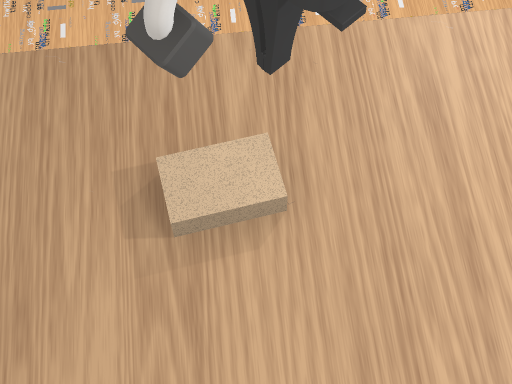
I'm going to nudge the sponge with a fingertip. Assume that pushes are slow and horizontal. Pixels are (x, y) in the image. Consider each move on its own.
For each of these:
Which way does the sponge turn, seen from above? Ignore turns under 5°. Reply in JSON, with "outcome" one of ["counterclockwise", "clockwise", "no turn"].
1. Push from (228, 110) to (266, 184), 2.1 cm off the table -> {"outcome": "clockwise"}
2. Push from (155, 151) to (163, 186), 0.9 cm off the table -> {"outcome": "counterclockwise"}
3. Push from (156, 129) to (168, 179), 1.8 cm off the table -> {"outcome": "counterclockwise"}
